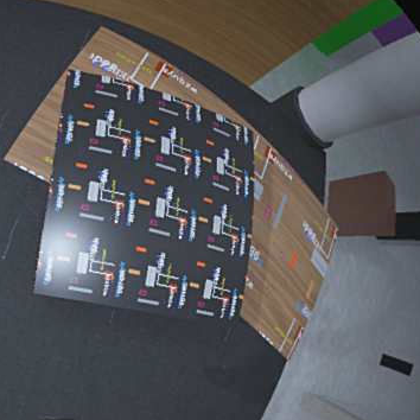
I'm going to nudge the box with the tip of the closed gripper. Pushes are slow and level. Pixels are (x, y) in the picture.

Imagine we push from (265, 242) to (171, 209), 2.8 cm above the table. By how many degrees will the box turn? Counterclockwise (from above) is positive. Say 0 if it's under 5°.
0
